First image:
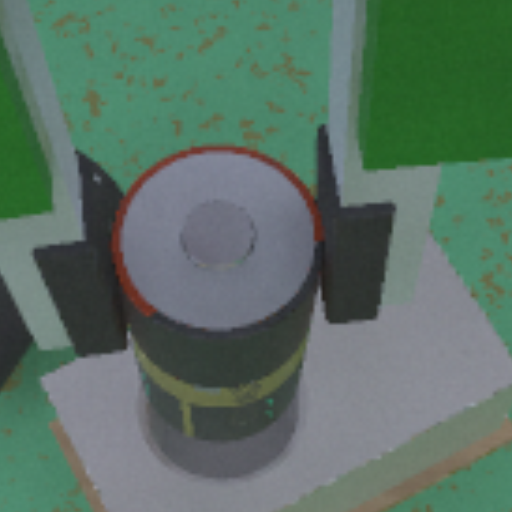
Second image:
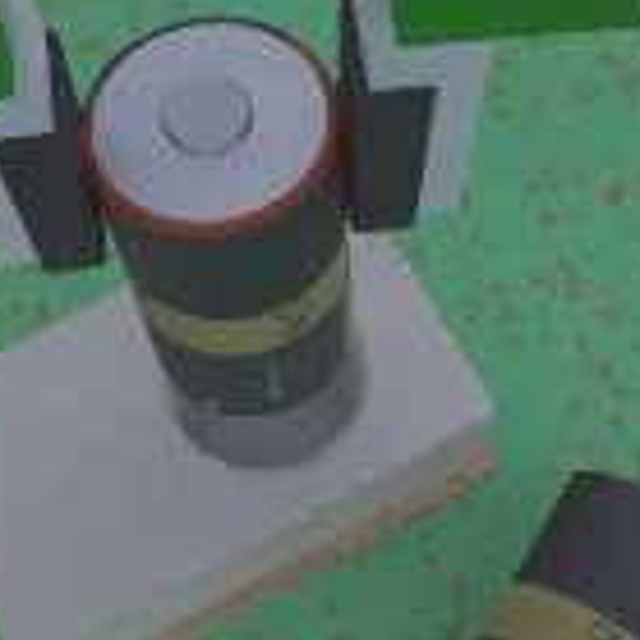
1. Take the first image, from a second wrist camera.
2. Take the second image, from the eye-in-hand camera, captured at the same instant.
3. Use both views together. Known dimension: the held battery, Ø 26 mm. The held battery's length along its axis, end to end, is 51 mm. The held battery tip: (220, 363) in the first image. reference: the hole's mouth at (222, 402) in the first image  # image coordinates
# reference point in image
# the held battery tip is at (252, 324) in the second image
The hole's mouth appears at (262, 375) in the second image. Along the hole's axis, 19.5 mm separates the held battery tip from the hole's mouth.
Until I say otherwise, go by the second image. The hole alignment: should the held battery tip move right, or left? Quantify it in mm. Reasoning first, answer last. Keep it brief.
Tip at (252, 324), hole at (262, 375)
Gap along the axis ≈ 19.5 mm
Pushed straight in, it lands at (257, 371)
Its miss has a component of 4.9 px left
Scale that way ≈ 7.07 px/mm
Offset = 4.9 / 7.07 = 0.7 mm
Answer: right, 0.7 mm

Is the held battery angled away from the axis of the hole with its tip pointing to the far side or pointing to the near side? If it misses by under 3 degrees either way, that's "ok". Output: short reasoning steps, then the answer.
If it were straight, the held battery would be seen about 20° from end-on
It's seen about 25° from end-on
Its top leans 25 - 20 = 5° to the far side, so its tip points to the near side
Answer: near side

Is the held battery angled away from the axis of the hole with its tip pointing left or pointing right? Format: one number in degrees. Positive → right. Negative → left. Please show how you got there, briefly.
Tip at (252, 324)
50 mm back along its center line: (208, 118)
If it were straight, that would be at (234, 149)
The difference has a component of 22.6 px left
At about 10.26 px/mm, that's 22.6 / 10.26 = 2.2 mm
Its top leans asin(2.2 / 50) = 3° that way, so its tip points right
Answer: 3
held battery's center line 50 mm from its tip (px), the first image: (218, 237)
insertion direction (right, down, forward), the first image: [0.05, 0.23, 0.97]
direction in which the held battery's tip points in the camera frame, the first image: [0.00, 0.16, 0.99]
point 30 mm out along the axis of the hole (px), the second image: (255, 299)
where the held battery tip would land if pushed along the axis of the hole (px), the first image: (226, 405)
